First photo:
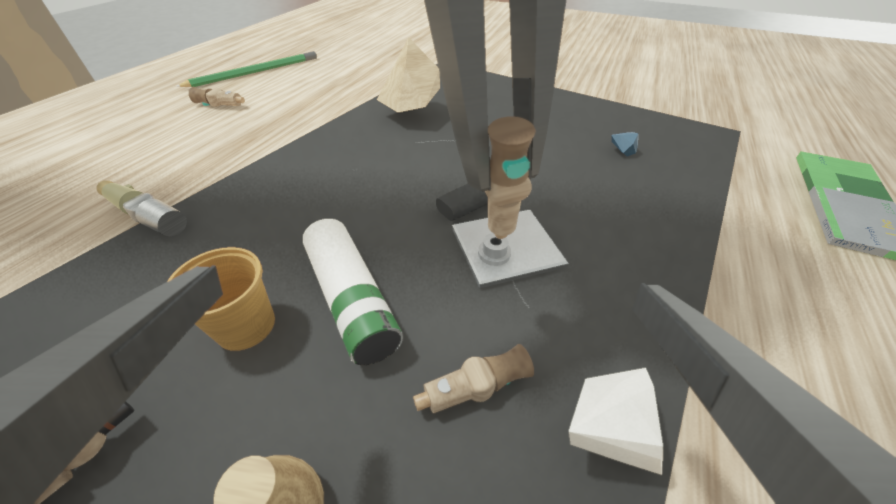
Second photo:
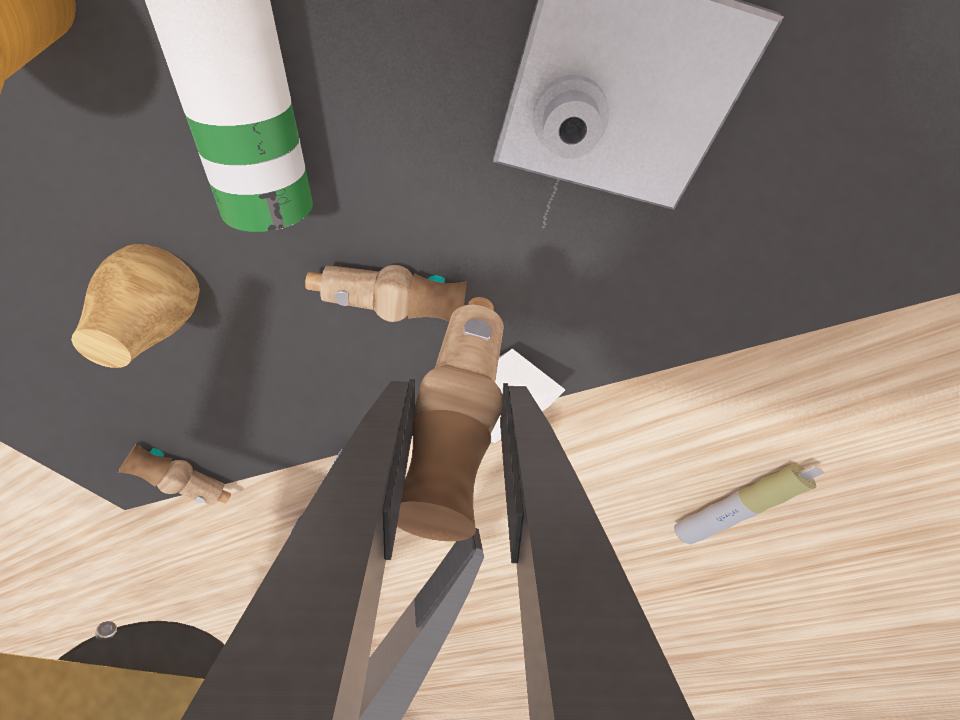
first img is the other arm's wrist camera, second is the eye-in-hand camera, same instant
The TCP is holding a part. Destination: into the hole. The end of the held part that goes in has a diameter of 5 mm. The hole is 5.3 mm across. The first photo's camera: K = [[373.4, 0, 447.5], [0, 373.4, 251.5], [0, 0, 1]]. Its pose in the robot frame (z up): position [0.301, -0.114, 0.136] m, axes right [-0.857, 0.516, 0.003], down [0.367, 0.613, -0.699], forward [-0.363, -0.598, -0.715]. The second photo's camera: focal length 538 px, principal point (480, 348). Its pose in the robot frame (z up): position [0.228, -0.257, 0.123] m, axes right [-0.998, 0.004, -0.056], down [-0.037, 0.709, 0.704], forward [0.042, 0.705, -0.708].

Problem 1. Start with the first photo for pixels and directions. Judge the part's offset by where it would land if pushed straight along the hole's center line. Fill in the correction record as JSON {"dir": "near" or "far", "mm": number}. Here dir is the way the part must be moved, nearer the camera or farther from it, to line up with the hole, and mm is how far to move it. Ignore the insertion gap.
{"dir": "far", "mm": 27}

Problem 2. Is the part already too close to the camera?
Yes

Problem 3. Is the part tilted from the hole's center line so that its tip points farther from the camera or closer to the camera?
farther

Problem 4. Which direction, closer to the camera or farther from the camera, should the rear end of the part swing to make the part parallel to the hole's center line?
farther

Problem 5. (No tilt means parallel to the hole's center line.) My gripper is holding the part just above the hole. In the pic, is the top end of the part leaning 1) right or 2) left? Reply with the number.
2

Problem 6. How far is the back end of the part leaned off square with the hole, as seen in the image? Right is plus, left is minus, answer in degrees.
-1.6°
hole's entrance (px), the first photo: (495, 241)
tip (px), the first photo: (501, 233)
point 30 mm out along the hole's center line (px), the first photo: (502, 189)
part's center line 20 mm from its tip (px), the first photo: (505, 193)
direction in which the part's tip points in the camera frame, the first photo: [0.05, 0.61, 0.79]
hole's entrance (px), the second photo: (572, 130)
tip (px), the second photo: (481, 306)
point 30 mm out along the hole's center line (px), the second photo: (584, 207)
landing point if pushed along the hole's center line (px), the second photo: (488, 222)
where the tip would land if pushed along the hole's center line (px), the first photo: (493, 286)

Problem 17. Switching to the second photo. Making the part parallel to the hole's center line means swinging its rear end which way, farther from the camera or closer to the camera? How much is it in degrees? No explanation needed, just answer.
4.0 degrees closer

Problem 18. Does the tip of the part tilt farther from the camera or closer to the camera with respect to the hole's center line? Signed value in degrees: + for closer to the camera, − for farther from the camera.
+4.0
